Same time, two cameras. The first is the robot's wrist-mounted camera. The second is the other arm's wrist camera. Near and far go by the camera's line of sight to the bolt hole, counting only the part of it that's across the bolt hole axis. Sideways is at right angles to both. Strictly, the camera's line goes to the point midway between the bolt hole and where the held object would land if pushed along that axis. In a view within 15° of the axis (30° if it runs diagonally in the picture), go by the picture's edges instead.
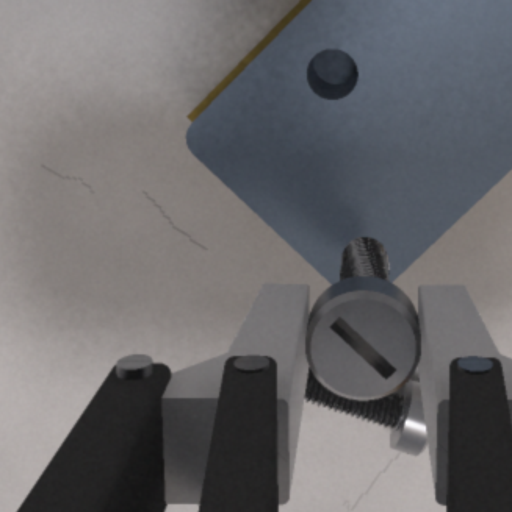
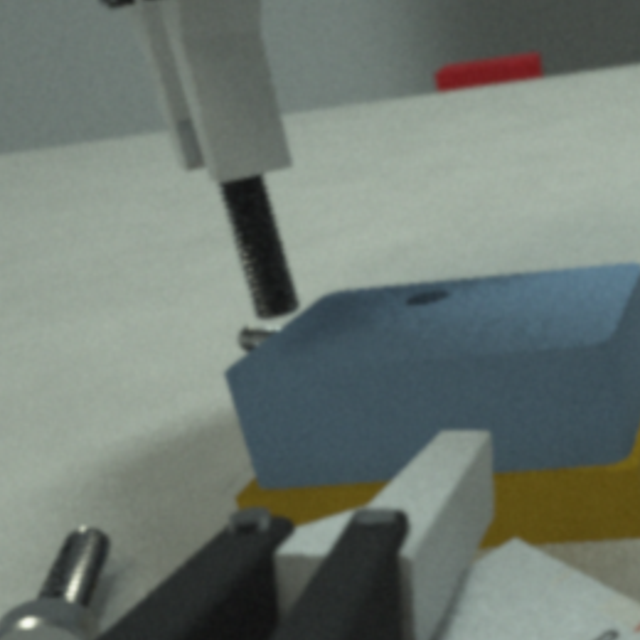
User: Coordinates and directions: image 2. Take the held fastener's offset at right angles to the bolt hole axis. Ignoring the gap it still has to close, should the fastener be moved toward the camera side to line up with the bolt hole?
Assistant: No

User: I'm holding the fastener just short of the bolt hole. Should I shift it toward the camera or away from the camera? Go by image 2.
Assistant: I should shift it away from the camera.

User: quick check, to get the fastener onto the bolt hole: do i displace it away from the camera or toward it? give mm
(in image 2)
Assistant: away from the camera, 18 mm

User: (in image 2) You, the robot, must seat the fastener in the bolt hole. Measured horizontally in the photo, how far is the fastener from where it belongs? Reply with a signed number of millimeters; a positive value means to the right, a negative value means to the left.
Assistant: -34 mm

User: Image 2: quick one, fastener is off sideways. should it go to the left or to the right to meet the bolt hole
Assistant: to the right

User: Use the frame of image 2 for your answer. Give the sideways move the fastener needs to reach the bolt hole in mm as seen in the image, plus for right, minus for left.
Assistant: +34 mm
